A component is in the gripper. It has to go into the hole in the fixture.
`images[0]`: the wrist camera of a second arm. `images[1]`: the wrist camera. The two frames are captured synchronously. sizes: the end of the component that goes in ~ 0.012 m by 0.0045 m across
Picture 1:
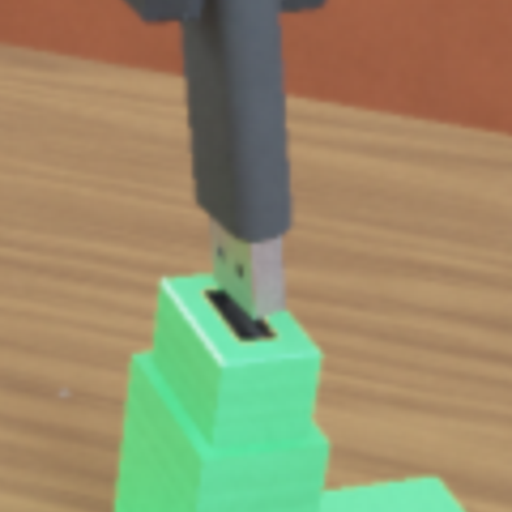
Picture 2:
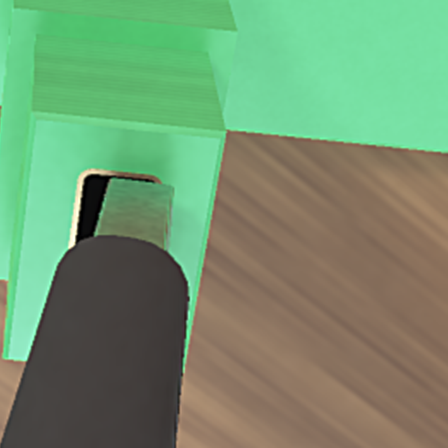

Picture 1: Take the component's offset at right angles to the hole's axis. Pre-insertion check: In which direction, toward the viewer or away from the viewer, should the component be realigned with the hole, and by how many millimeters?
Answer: Toward the viewer, 1.7 mm

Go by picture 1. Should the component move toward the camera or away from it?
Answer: toward

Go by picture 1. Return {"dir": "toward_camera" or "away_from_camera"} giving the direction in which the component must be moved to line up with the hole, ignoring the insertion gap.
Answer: {"dir": "toward_camera"}

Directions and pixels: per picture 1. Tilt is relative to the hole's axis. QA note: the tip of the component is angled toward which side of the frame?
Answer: Right

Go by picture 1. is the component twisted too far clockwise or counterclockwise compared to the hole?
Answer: counterclockwise

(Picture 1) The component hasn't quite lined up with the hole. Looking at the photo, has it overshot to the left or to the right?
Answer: It has overshot to the right.

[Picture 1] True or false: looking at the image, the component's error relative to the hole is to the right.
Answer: True

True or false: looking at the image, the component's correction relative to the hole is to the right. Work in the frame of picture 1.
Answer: False
